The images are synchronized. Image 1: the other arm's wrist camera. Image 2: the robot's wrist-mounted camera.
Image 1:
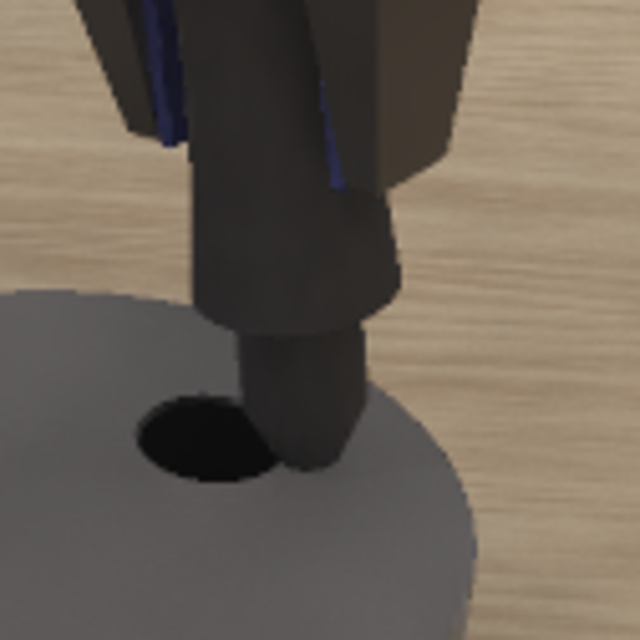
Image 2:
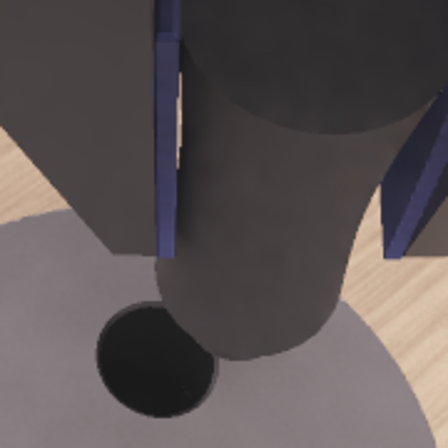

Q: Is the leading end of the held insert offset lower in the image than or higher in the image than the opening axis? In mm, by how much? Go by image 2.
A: 4.1 mm higher

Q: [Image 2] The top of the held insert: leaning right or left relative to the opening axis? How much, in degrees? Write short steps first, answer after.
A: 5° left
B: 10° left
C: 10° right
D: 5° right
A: Lower end at (231, 330)
50 mm back along its center line: (299, 87)
If it were straight, that would be at (409, 71)
The difference has a component of 108.8 px left
At about 12.74 px/mm, that's 108.8 / 12.74 = 8.5 mm
Its top leans asin(8.5 / 50) = 10° that way, so its lower end points right
Final answer: B

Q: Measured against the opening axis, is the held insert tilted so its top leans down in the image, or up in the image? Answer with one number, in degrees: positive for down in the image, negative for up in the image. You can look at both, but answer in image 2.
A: 3
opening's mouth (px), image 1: (211, 438)
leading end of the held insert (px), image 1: (309, 455)
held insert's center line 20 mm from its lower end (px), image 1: (294, 266)
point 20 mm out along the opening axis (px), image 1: (227, 258)
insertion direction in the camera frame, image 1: [-0.07, 0.81, 0.58]
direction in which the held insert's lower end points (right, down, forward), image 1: [0.09, 0.85, 0.51]
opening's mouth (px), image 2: (158, 358)
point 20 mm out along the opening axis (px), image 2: (200, 283)
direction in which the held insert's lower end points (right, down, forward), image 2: [-0.07, 0.28, 0.96]
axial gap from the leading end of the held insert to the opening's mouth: 0.6 mm
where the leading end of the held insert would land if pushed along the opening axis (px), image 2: (230, 332)
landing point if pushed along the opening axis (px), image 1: (309, 460)

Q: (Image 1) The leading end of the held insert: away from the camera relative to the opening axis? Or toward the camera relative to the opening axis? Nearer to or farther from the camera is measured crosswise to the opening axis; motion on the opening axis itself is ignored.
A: toward

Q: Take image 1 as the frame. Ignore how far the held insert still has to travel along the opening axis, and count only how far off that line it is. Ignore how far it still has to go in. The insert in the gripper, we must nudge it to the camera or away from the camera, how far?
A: Away from the camera, 2.2 mm.

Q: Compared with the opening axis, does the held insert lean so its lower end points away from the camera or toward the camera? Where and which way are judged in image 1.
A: toward

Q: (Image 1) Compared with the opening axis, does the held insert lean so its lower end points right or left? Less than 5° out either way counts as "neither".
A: right

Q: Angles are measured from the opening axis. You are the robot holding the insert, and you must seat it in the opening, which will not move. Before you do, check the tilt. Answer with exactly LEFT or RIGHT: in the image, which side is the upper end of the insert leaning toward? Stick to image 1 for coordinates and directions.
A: LEFT
